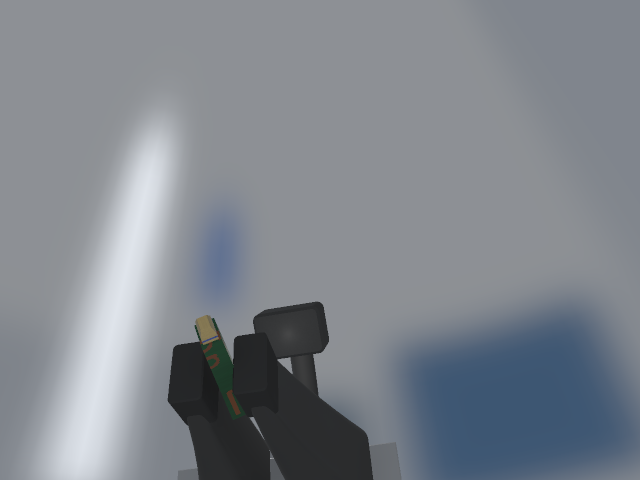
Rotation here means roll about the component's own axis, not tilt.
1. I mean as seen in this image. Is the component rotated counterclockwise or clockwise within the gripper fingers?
counterclockwise
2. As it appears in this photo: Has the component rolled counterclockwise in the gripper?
yes
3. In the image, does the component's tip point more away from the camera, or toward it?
toward
